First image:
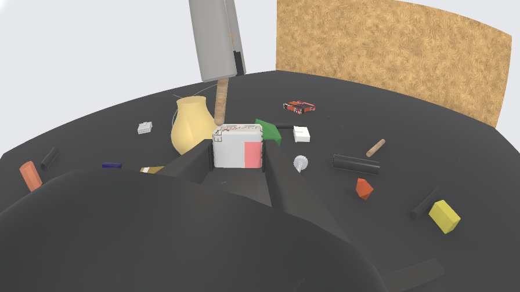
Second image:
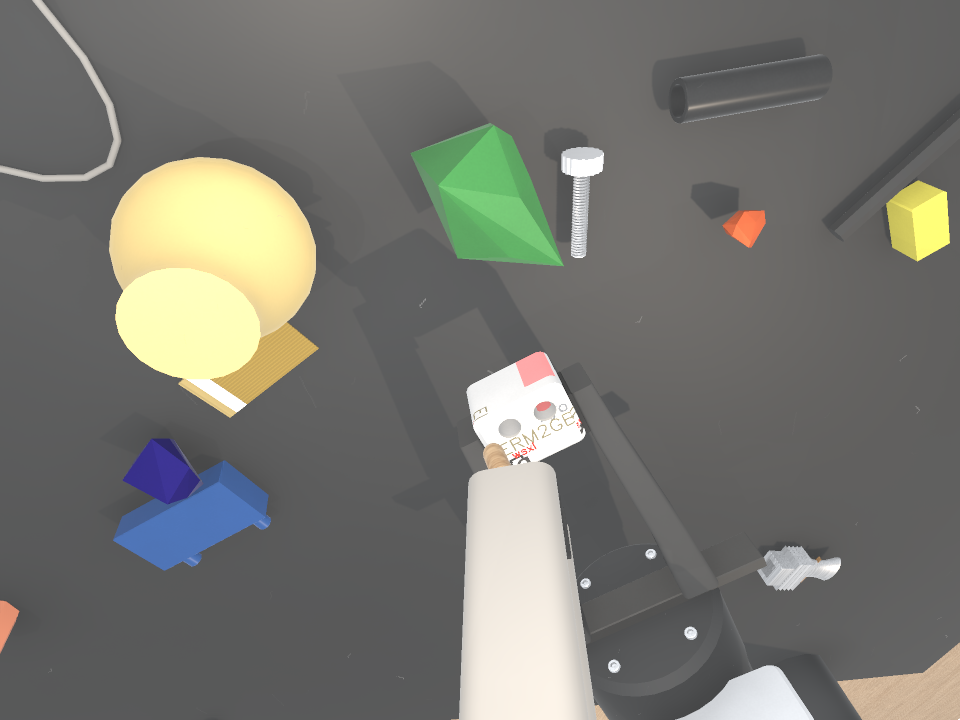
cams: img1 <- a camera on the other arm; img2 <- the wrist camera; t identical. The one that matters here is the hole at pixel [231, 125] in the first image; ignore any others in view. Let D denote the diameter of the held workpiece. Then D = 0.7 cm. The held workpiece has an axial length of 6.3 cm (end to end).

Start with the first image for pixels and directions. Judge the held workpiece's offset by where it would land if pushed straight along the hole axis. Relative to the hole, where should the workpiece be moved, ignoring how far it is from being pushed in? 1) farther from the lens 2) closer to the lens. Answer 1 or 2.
1
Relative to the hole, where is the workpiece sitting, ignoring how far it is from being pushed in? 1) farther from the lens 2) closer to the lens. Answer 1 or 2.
2
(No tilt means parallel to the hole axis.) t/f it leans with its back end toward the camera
false
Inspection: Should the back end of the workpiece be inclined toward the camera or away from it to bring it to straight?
The back end should be inclined 2° toward the camera.
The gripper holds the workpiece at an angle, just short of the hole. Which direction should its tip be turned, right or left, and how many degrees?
Right, 7 degrees
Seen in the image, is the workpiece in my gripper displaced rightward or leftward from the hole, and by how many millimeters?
Leftward, 8.9 mm
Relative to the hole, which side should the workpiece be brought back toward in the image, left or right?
Right
